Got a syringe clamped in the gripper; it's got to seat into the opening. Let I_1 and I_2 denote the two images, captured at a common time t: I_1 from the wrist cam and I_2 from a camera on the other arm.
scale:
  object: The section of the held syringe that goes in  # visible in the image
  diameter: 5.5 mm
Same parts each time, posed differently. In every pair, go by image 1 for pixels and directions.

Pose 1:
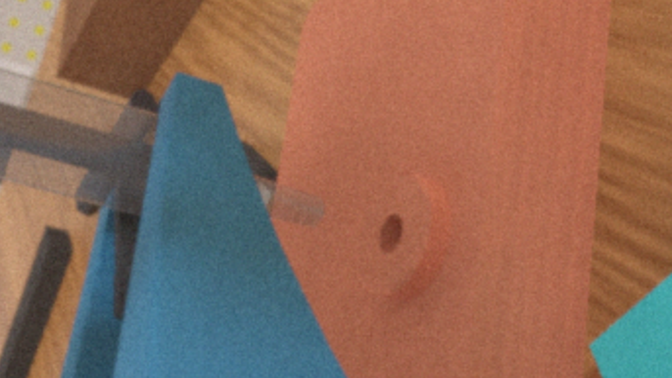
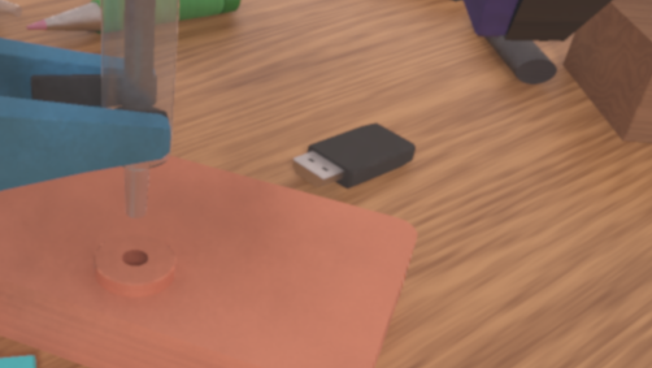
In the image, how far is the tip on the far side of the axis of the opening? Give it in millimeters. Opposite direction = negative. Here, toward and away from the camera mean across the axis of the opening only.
0.0
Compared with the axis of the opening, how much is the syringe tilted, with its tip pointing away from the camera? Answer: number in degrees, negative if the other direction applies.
0
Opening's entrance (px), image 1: (390, 233)
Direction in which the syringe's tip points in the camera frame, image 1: [0.93, 0.26, 0.27]

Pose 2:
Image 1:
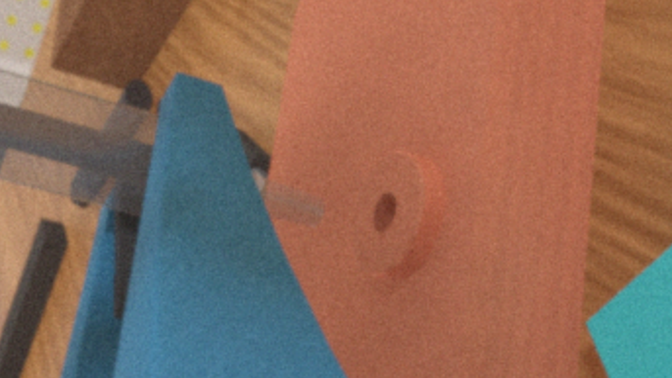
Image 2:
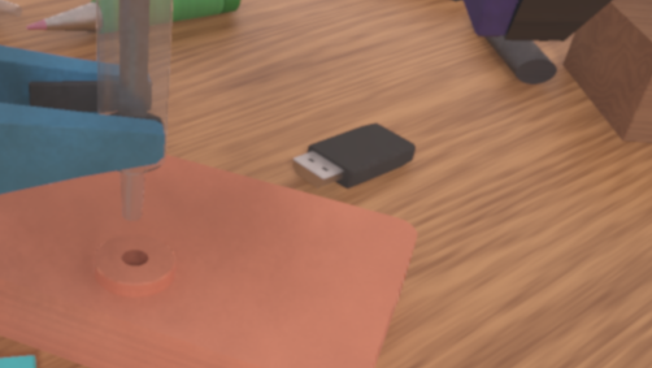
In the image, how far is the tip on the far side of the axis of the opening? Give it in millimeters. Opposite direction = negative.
1.7
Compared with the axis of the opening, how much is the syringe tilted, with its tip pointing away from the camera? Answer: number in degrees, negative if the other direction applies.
0
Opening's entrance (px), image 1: (384, 212)
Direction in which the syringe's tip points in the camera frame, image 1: [0.93, 0.26, 0.27]
